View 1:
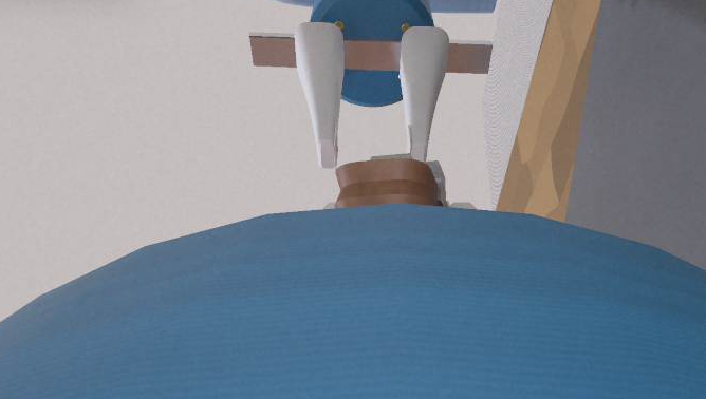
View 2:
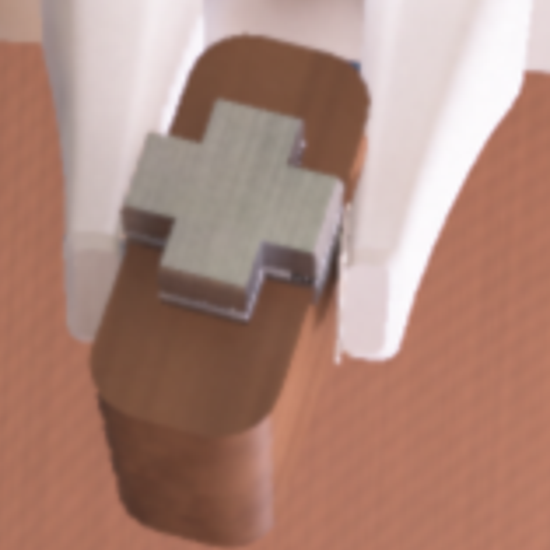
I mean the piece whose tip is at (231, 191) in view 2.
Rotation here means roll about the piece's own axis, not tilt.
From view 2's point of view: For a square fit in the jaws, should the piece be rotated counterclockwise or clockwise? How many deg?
counterclockwise, 12°
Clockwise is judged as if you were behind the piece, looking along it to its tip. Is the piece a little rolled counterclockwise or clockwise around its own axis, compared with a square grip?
counterclockwise
